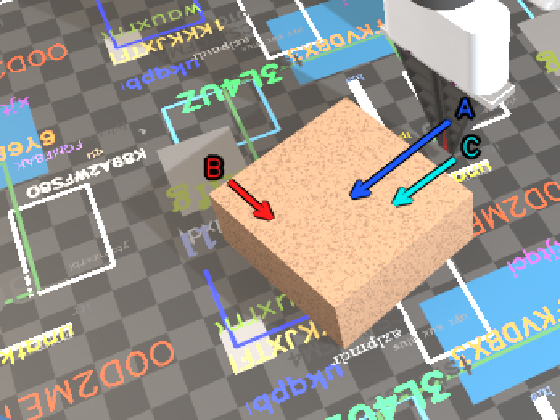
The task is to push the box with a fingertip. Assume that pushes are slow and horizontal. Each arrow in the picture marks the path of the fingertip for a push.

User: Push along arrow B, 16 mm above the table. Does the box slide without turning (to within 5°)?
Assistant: No.
